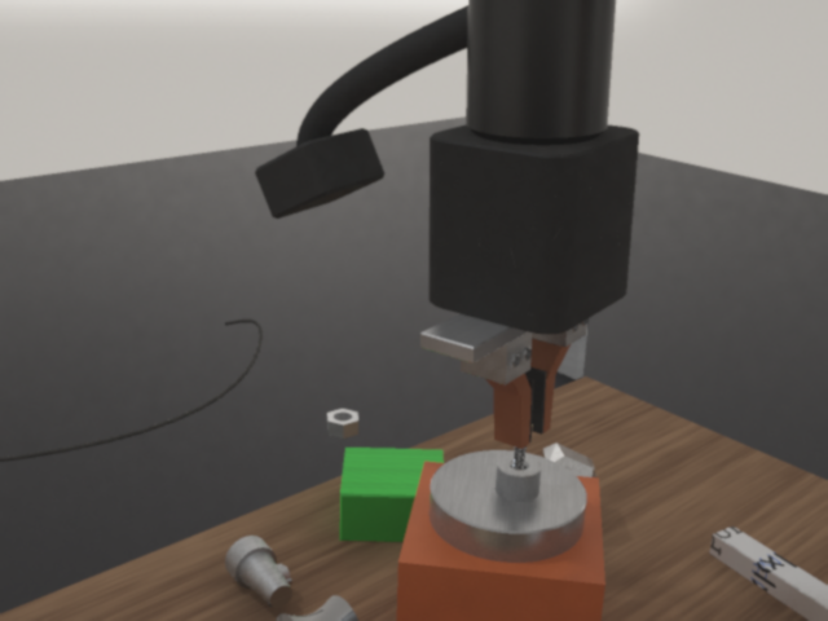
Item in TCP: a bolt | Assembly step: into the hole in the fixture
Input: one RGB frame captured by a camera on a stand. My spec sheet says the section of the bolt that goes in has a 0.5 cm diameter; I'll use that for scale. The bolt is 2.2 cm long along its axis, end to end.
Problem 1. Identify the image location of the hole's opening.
(519, 464)
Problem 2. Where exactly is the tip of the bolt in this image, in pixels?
(517, 467)
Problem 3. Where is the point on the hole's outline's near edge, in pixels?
(518, 468)
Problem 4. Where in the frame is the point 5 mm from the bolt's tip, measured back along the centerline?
(519, 457)
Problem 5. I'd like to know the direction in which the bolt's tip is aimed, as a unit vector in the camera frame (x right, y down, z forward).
[-0.07, 0.93, 0.37]
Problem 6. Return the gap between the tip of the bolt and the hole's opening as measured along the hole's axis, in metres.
0.0025
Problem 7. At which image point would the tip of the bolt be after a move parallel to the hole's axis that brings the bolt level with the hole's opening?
(517, 473)
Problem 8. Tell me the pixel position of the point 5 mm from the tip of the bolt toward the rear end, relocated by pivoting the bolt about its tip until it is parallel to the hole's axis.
(518, 457)
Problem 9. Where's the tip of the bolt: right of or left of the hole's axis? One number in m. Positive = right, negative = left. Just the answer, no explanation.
-0.0004
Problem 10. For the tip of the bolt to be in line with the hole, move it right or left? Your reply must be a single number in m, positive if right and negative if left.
0.0004
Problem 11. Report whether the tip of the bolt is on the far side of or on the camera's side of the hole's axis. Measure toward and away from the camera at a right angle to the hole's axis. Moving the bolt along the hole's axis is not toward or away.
Camera's side
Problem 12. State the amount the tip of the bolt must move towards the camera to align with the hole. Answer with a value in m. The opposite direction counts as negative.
-0.0070
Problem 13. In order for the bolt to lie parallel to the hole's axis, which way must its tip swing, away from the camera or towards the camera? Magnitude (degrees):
Hard to tell from this view: probably between 15° towards and 14° away. A closer look or another angle would help.
